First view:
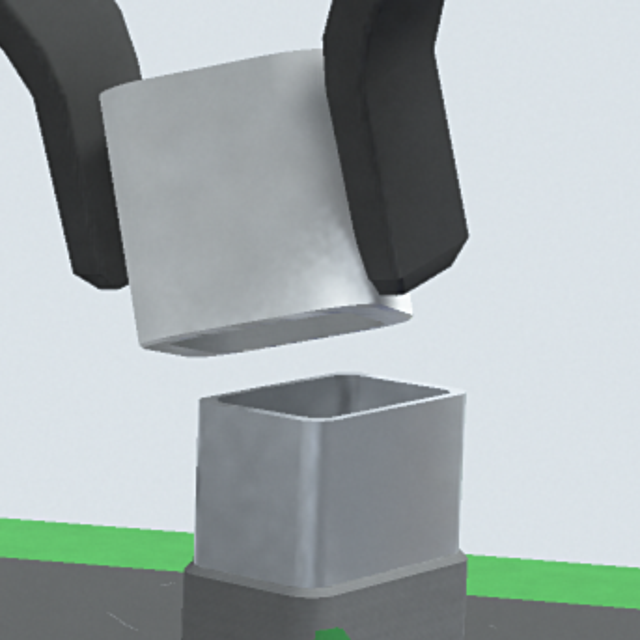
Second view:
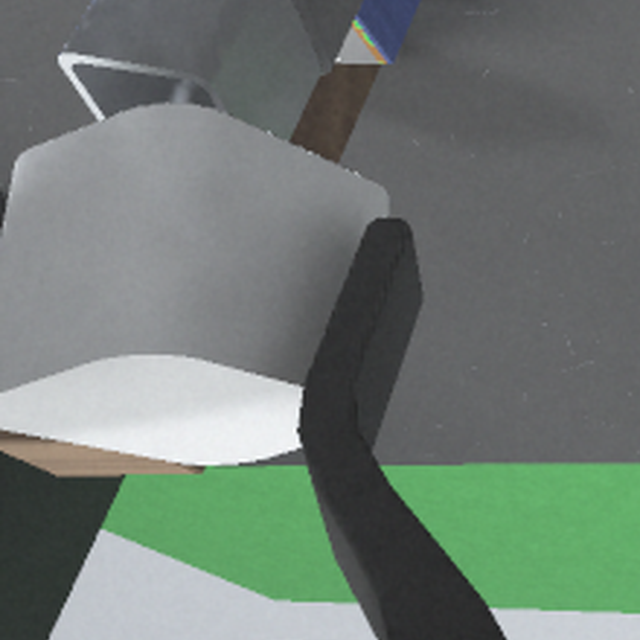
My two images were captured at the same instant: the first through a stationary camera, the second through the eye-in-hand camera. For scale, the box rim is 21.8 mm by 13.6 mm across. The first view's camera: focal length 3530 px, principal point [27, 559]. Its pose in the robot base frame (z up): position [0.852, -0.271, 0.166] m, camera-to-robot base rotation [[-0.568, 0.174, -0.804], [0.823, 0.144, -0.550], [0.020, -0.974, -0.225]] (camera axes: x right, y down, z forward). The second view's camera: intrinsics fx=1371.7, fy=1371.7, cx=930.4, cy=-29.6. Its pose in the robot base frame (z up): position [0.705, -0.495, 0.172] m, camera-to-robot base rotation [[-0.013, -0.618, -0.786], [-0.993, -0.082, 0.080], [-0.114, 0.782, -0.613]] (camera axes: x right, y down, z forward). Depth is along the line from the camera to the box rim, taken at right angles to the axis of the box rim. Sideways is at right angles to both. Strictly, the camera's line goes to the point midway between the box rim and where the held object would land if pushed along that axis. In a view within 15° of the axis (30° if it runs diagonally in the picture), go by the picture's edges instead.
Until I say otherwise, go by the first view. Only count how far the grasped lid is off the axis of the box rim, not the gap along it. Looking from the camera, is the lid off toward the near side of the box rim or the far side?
Far side
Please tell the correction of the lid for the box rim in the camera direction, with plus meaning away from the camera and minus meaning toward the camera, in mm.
-3.9 mm
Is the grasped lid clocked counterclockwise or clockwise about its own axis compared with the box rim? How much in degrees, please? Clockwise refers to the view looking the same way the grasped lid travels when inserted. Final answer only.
28° counterclockwise
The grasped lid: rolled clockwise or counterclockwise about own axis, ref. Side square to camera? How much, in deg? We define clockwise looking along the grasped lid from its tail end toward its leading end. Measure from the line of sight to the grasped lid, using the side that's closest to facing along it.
10° clockwise
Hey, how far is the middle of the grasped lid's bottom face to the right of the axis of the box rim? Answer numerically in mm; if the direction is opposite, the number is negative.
-4.7
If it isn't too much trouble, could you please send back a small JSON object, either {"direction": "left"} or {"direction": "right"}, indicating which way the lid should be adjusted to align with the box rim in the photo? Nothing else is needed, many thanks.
{"direction": "right"}
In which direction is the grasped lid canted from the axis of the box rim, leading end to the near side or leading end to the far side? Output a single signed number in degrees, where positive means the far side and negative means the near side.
-14
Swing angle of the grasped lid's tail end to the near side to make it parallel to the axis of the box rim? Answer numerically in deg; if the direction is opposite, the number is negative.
14
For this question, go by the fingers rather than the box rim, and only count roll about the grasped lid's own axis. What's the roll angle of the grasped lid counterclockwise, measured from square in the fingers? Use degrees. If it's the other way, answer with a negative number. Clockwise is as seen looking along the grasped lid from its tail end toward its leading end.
28
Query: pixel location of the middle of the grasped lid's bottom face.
[279, 333]
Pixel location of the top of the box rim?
[333, 395]
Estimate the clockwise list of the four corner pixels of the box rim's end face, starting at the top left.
[188, 400], [348, 370], [476, 391], [318, 423]
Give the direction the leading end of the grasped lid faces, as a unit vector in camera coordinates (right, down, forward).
[0.16, 0.99, -0.02]
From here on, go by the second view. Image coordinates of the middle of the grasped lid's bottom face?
[214, 181]
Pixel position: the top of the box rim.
[168, 127]
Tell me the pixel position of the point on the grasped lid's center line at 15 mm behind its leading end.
[196, 341]
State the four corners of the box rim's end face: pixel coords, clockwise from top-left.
[49, 50], [207, 75], [272, 194], [134, 172]
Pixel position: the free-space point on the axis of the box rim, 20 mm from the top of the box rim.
[60, 330]
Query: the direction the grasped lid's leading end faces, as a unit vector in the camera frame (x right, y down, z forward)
[-0.17, -0.83, 0.53]
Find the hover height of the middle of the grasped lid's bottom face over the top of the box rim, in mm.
4.5
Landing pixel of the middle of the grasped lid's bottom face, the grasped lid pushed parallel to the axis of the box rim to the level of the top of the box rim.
[235, 139]
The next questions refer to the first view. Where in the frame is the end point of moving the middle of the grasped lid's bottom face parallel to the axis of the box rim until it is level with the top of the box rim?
[278, 385]
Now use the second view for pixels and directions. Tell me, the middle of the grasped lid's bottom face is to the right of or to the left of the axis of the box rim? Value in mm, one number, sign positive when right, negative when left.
5.6
